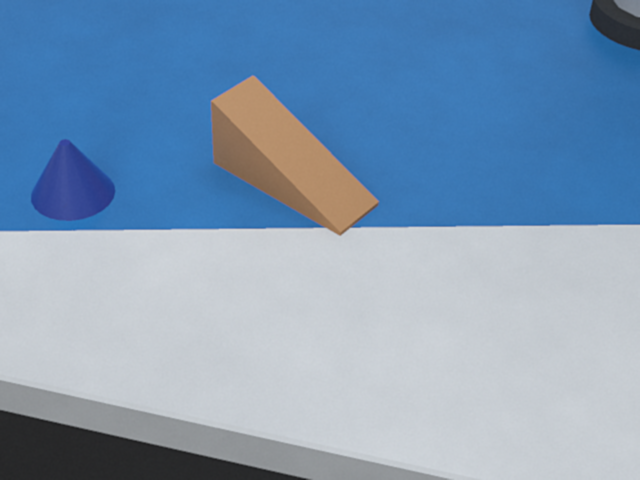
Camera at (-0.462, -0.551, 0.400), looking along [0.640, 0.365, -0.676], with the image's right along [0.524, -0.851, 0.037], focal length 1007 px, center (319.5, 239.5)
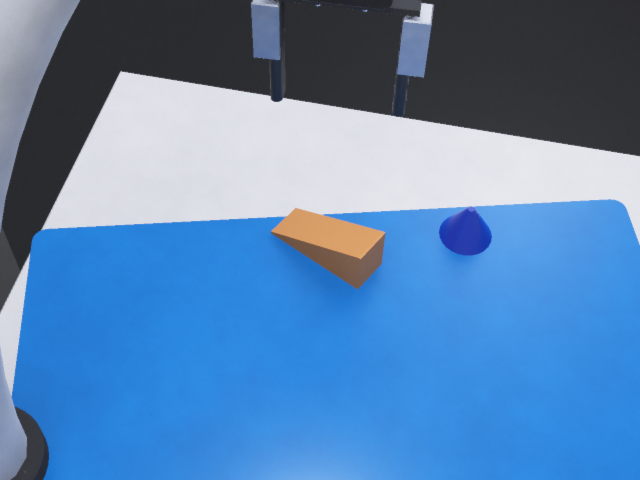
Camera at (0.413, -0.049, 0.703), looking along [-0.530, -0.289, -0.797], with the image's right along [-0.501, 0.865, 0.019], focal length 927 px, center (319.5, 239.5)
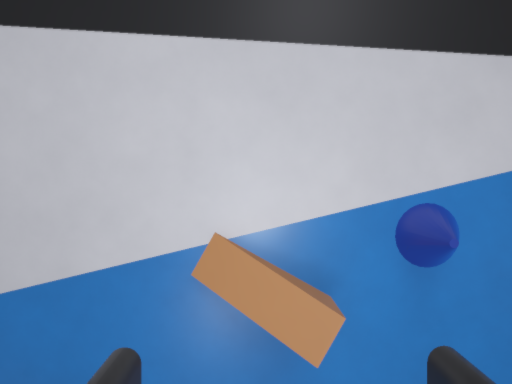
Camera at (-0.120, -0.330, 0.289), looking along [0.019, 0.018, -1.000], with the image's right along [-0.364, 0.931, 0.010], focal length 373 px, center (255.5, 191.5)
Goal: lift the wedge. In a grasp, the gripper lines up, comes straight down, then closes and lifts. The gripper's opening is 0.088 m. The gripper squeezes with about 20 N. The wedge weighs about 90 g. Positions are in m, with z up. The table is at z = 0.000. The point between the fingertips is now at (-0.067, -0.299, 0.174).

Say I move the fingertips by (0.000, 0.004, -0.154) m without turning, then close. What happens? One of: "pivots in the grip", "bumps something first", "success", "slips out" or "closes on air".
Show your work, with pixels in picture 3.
Open fingertips: (210, 268) and (331, 267)
Their height above the table: 0.020 m
Way in: clear.
The fingers overlap it by 0.013 m from their tips.
They meet a corner or a slope.
That's too steep for friction to hold.
Answer: slips out
